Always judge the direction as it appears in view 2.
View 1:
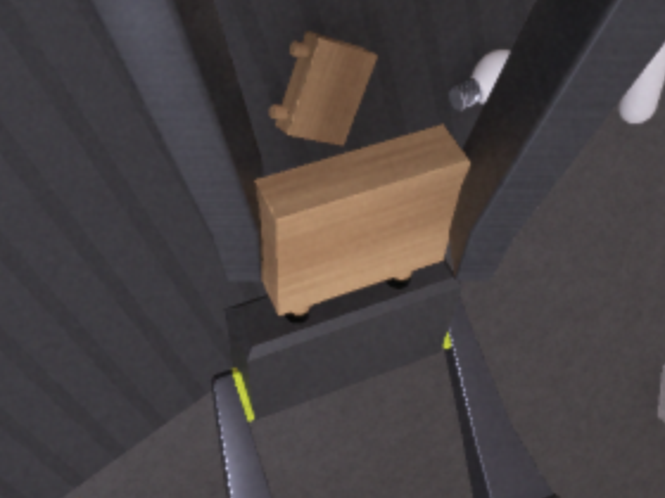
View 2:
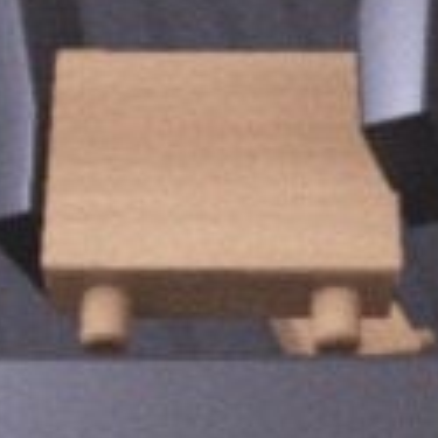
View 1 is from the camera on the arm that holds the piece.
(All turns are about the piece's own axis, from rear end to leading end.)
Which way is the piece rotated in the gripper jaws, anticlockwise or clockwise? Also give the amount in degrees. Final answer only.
clockwise, 22°
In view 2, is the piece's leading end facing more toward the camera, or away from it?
toward
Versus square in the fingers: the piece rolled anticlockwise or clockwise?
clockwise
